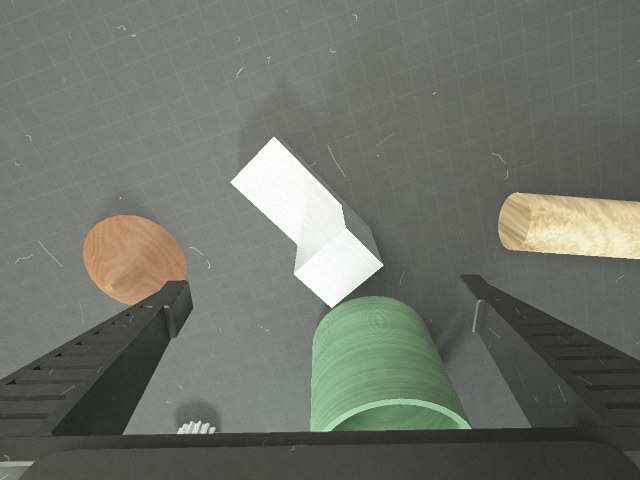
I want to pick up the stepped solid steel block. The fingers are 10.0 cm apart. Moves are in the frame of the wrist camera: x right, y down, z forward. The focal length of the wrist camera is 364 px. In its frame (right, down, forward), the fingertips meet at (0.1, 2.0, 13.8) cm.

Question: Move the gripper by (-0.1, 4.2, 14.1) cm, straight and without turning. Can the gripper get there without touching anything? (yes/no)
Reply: no

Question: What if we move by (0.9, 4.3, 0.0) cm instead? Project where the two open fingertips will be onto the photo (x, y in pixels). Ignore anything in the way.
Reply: (216, 408) and (481, 403)

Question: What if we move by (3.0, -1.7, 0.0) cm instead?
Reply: (271, 248) and (536, 243)

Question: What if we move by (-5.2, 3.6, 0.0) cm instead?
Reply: (53, 389) and (316, 384)
